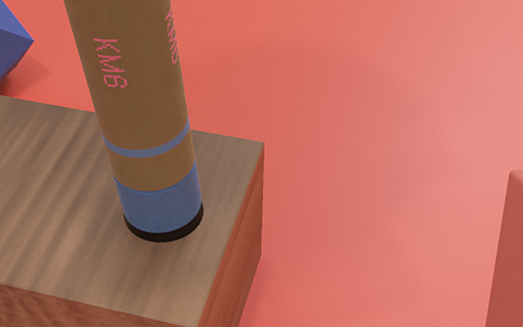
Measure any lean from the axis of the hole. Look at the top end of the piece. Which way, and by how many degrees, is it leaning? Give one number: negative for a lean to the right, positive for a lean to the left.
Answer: +3°
